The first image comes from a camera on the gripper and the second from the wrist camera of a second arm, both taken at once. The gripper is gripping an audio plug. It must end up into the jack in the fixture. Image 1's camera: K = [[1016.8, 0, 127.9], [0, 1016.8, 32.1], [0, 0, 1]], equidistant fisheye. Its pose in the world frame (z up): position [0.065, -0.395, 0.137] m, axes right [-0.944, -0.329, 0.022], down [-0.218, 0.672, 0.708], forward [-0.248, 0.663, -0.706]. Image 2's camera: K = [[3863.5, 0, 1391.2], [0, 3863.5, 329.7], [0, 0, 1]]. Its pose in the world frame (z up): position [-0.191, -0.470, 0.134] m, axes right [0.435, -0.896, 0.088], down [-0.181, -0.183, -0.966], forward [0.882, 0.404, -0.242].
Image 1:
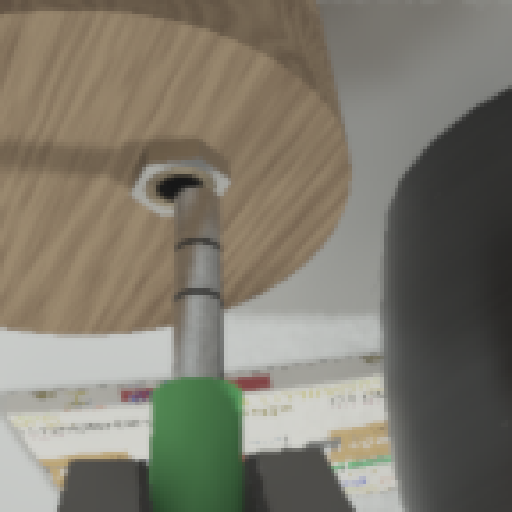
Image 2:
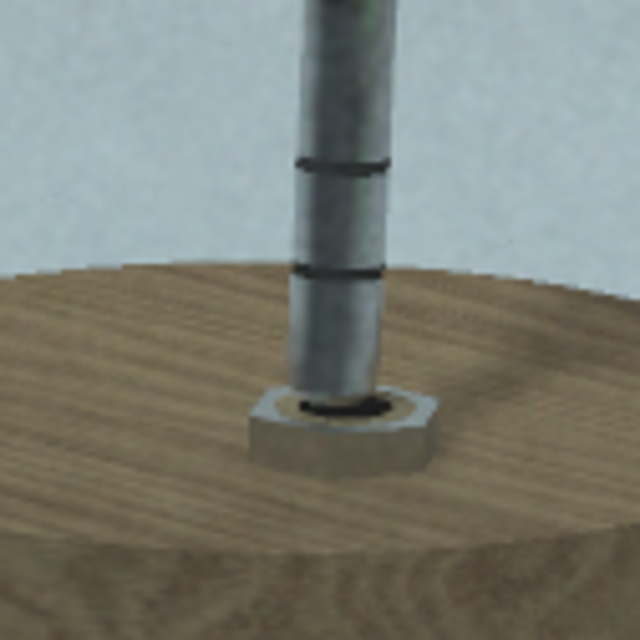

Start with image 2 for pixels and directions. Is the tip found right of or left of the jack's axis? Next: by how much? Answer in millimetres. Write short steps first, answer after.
Tip at [331, 398], jack at [345, 406]
Gap along the axis ≈ 1.2 mm
Pushed straight in, it lands at [331, 414]
Its miss has a component of 14.3 px left
Scale that way ≈ 14.52 px/mm
Offset = 14.3 / 14.52 = 1.0 mm
=> 1.0 mm left

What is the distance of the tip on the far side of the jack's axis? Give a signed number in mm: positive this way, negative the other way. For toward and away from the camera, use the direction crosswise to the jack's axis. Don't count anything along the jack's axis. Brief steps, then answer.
Image 2: tip at [331, 398], jack at [345, 406]
Image 1: tip at [198, 195], jack at [180, 188]
Let g be the gap along the axis, d the offset away from image 2's camera, and s the offset to the right in image 2
s ≈ -1.0 mm
In image 2 it looks 0.6 mm out along the axis: 0.96 g + 0.28 d = 0.6
In image 1 it looks 2.4 mm across the axis (right is positive): -0.96 d - 0.28 s = 2.4
Solving: g = 1.3 mm, d = -2.2 mm
=> -2.2

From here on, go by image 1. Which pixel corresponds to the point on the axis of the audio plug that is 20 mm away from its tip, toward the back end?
[197, 324]

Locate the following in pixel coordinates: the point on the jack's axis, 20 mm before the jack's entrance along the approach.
[188, 315]

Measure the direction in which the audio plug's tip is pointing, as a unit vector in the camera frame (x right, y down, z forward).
[0.04, -0.71, 0.71]

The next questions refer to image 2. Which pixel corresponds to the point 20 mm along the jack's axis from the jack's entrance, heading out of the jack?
[352, 133]

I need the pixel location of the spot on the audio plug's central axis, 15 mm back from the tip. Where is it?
[341, 190]

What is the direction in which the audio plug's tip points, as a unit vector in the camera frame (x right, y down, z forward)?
[-0.10, 0.98, 0.18]

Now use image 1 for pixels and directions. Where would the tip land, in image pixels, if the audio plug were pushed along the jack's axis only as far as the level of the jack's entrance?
[197, 188]

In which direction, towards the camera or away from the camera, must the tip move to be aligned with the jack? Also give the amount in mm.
0.4 mm towards
